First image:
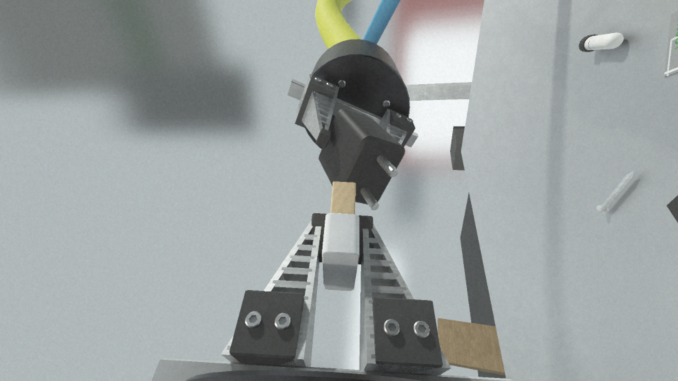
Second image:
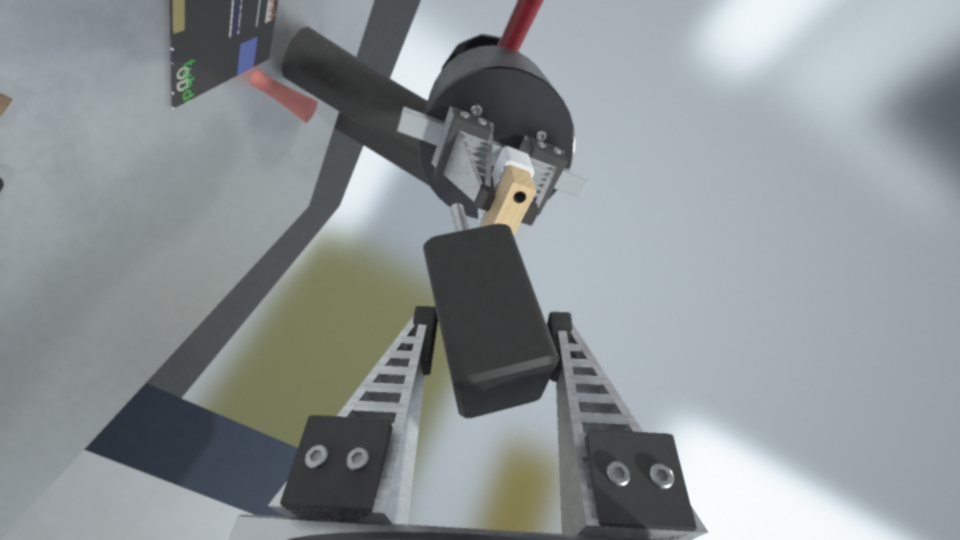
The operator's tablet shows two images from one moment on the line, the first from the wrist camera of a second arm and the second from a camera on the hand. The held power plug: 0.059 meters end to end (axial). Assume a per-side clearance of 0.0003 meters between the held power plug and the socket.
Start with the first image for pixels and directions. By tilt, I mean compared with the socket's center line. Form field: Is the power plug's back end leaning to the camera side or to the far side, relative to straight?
The back end leans 14° to the far side.
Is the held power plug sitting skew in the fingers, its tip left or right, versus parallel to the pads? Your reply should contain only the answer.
Right
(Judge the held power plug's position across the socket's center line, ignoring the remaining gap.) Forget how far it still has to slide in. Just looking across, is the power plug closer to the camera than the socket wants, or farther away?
farther away
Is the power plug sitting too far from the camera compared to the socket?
Yes
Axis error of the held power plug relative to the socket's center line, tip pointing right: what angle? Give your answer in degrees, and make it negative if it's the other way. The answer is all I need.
21
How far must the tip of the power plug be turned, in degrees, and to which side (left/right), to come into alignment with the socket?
21 degrees, left
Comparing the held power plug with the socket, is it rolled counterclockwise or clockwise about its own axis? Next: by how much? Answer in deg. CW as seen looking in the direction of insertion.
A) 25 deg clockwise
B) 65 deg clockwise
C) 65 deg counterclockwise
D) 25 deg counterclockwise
D
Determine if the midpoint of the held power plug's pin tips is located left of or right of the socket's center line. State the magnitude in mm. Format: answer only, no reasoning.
Right, 18 mm
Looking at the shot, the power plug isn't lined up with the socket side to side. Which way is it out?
Right
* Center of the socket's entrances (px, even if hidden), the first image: (343, 203)
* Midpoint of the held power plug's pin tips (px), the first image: (384, 191)
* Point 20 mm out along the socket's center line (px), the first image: (344, 170)
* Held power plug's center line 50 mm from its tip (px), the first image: (350, 145)
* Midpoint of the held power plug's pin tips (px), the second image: (457, 225)
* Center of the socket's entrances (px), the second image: (509, 219)
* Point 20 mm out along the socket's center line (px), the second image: (514, 249)
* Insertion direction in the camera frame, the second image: [-0.03, -0.59, 0.81]
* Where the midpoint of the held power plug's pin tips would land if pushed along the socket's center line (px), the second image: (458, 210)
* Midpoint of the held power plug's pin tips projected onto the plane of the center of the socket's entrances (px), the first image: (385, 210)
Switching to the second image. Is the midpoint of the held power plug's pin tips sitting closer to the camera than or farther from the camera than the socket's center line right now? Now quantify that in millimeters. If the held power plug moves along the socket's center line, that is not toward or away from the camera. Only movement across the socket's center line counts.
Closer, 6 mm
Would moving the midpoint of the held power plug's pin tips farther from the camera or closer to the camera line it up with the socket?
Farther
